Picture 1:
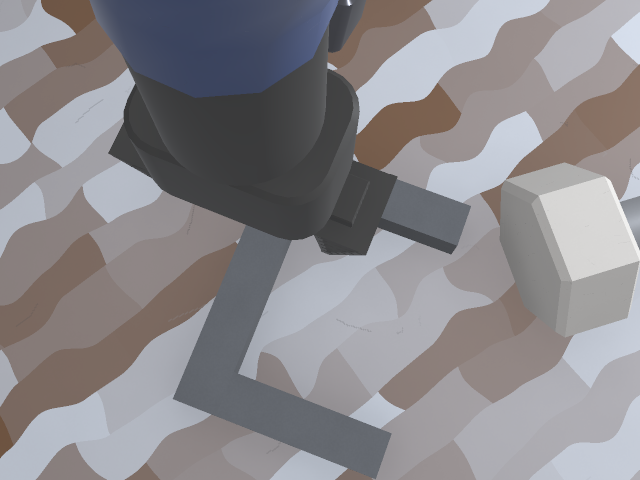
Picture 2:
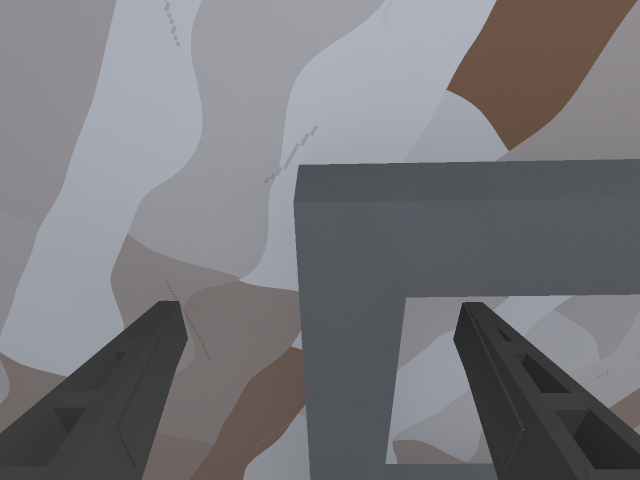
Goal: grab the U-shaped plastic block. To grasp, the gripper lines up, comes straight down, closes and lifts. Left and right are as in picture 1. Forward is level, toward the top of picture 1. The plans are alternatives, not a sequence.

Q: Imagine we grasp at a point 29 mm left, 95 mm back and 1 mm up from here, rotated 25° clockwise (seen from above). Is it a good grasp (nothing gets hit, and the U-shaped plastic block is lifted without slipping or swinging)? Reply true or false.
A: false

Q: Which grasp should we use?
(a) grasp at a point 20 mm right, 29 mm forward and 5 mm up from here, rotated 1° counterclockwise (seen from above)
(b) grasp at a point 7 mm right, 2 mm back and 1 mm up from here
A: (b)

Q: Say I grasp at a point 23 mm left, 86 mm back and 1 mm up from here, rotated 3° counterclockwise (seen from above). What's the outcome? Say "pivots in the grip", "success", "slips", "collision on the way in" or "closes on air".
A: collision on the way in

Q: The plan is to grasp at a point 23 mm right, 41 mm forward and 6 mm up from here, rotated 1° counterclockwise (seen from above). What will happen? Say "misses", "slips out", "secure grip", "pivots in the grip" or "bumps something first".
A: misses

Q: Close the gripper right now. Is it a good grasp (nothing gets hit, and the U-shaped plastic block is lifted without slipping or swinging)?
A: Yes

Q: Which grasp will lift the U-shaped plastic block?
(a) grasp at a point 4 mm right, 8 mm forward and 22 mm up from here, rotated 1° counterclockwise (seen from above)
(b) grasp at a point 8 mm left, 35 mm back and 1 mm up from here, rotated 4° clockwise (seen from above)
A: (b)

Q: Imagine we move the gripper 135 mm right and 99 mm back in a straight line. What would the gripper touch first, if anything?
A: The U-shaped plastic block
